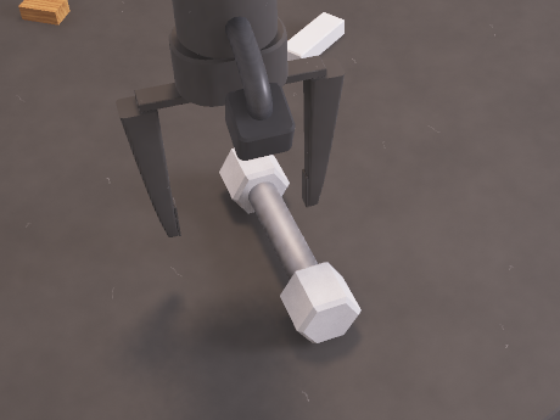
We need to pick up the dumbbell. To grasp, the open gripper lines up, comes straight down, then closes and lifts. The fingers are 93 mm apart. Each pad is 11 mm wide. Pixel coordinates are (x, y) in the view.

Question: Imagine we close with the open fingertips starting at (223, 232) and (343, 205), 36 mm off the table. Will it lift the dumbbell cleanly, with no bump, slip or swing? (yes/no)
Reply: no
